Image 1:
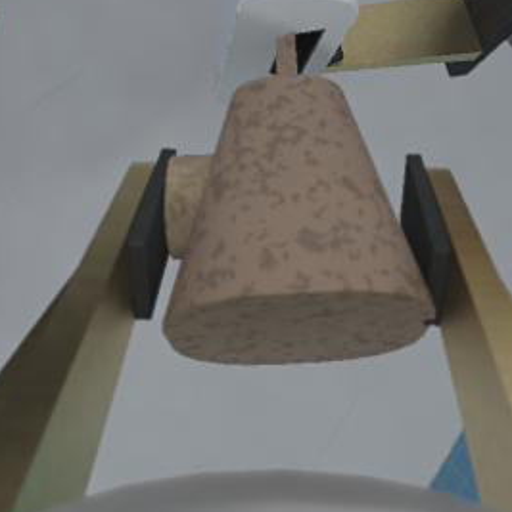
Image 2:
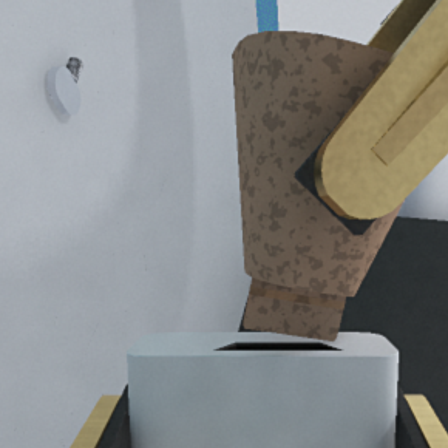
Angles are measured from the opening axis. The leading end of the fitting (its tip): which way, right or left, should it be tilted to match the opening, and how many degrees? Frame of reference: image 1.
Right, 2°
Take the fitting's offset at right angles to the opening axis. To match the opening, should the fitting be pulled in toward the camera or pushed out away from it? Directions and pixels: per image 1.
Pushed out
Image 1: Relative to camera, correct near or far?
Far
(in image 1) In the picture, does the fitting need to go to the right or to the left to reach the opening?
It needs to go to the right.
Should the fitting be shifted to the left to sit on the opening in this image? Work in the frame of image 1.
No
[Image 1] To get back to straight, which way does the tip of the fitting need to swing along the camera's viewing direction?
Toward the camera
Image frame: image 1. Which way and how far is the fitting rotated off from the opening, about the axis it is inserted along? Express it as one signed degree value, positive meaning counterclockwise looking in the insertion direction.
+11°
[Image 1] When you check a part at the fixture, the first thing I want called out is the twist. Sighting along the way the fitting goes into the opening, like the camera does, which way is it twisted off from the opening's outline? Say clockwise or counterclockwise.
counterclockwise
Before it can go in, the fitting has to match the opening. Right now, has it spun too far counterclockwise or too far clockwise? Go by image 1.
counterclockwise
